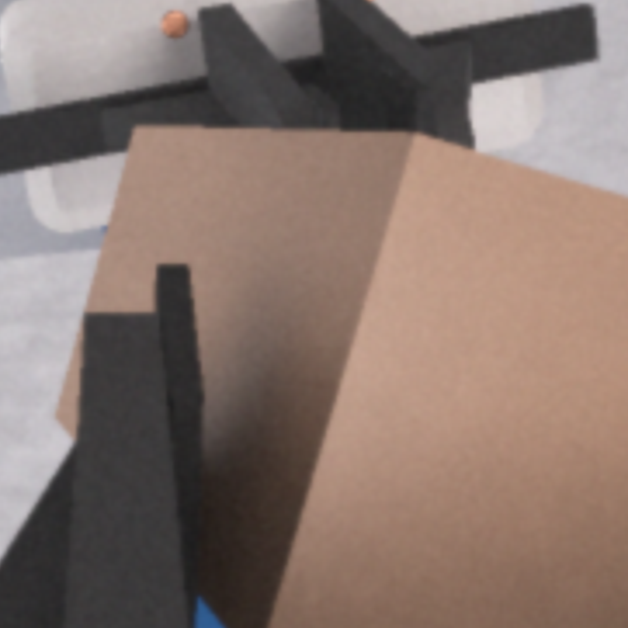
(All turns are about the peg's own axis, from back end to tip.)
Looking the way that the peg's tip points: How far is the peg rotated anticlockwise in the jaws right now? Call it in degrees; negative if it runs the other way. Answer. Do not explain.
-16
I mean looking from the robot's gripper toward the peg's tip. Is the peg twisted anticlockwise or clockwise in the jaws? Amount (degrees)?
Clockwise, 16 degrees
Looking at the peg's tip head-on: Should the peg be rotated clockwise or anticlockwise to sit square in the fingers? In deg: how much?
Clockwise, 16 degrees
